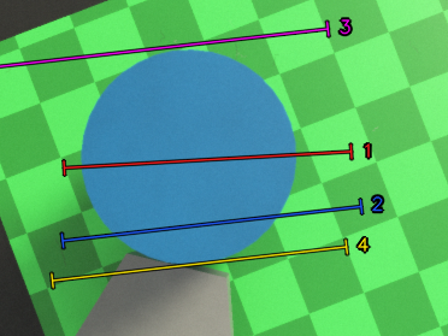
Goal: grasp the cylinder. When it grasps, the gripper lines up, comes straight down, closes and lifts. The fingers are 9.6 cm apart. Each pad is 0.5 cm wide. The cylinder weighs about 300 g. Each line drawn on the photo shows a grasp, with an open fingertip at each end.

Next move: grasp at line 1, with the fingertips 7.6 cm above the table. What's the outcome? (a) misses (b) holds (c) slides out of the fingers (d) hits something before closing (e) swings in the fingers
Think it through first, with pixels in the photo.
Open fingertips: (64, 167) and (351, 151)
Way in: clear.
The fingers overlap it by 3.5 cm from their tips.
Width at the pads: 6.1 cm
Once gripped, the pads press on it head-on.
Weight: about 300 g
Center of mass: (202, 168), 0.4 cm horizontally from the middle of where it's gripped
The pads can hold that.
Answer: b
